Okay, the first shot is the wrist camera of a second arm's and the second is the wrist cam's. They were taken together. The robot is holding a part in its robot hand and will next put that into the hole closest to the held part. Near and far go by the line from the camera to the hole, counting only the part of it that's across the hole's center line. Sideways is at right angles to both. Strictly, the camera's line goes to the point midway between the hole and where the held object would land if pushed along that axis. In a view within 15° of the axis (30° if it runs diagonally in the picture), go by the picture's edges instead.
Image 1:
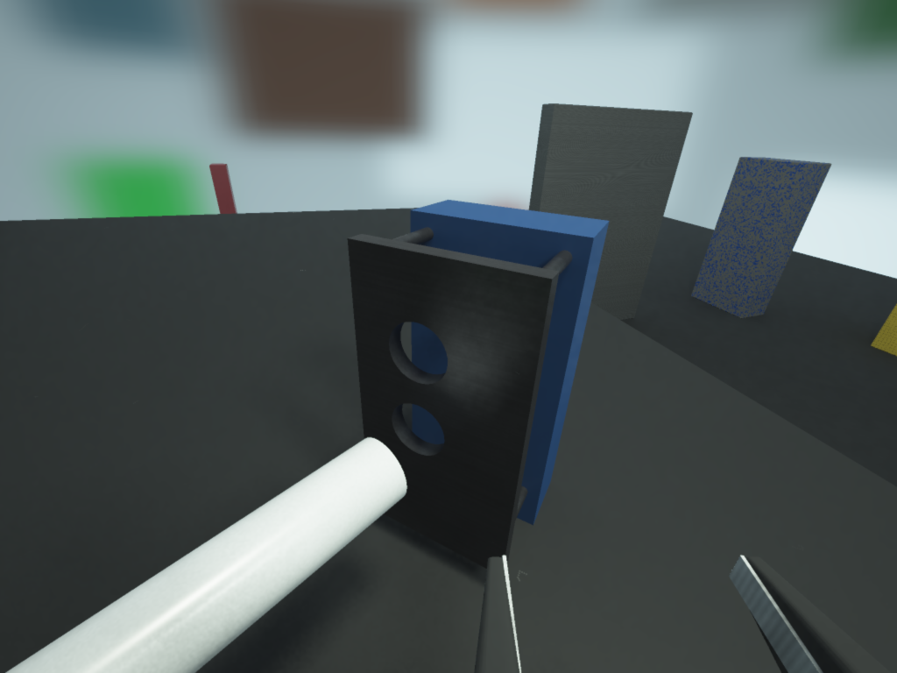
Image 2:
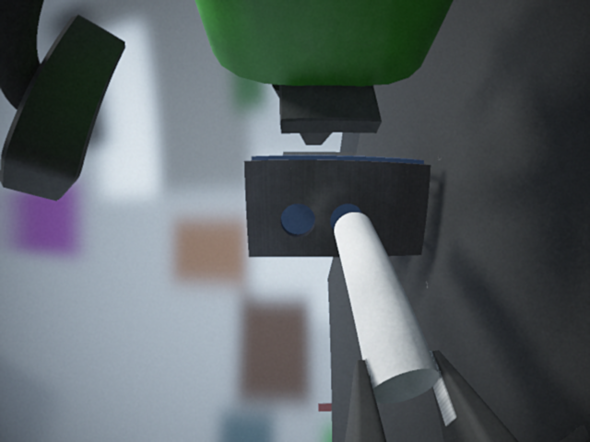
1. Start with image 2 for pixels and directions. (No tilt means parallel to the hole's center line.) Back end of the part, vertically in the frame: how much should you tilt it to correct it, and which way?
12°, up
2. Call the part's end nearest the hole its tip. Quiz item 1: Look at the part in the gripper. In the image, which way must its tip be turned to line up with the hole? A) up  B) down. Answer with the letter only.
B
